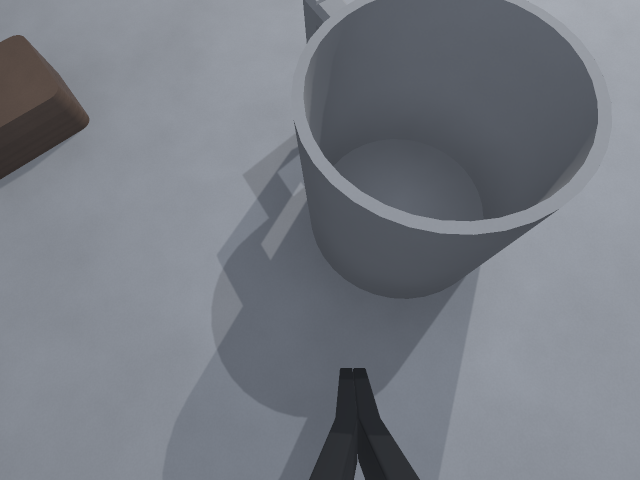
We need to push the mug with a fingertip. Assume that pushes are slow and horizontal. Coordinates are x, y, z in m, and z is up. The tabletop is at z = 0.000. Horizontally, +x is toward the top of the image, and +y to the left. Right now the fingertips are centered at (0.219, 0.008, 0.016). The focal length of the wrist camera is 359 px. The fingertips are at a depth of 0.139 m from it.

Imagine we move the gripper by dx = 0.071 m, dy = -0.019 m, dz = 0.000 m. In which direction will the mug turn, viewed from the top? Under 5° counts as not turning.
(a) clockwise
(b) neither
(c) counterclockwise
b

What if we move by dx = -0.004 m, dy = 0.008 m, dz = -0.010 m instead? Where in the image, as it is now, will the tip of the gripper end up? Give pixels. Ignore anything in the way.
(333, 396)

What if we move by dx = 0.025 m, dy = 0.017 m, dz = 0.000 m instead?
(310, 321)
